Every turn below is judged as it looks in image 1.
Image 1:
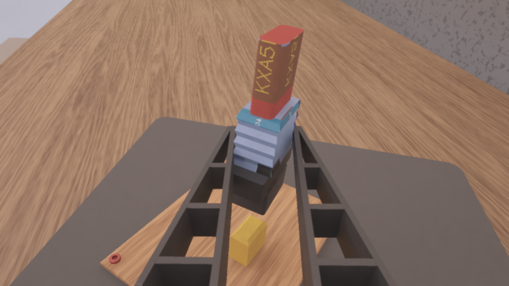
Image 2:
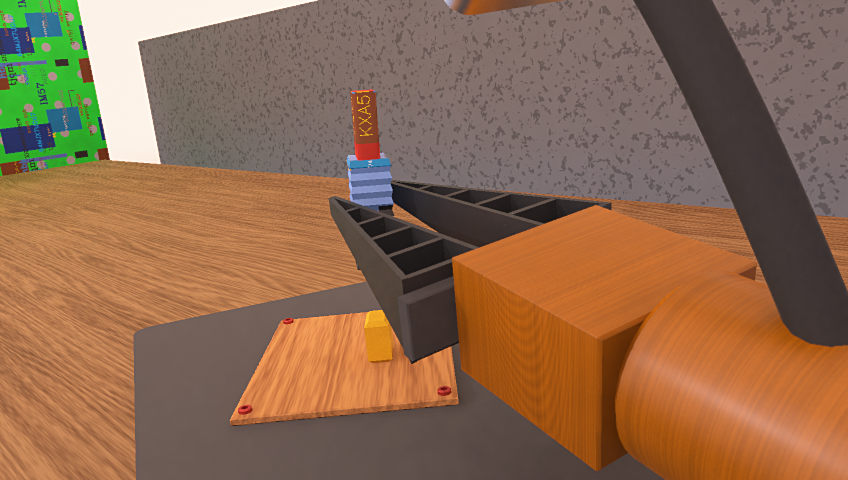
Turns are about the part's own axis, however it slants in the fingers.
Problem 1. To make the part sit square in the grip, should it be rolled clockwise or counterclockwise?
Counterclockwise
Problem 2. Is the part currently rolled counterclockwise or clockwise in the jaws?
Clockwise
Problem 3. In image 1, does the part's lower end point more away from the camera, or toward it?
Away
